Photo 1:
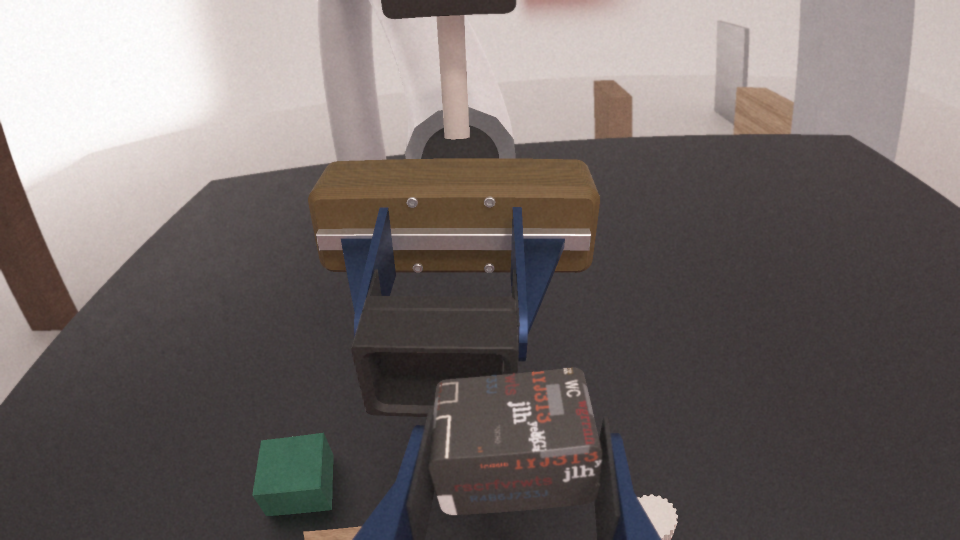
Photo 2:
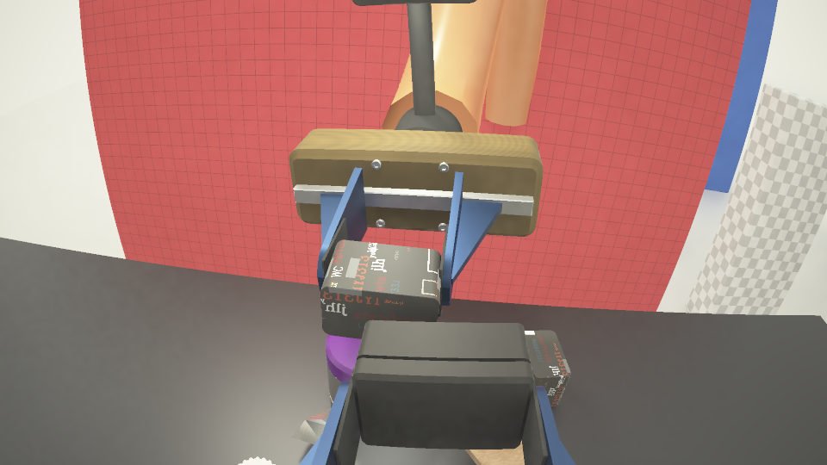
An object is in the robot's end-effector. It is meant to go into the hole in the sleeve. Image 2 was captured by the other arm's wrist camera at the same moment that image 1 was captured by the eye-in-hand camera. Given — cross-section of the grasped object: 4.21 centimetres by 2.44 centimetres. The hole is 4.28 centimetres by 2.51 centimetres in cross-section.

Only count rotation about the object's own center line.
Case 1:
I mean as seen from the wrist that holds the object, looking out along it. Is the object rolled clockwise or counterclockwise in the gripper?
Counterclockwise
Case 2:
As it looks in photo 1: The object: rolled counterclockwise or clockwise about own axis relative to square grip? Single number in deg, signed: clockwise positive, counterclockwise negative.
-6
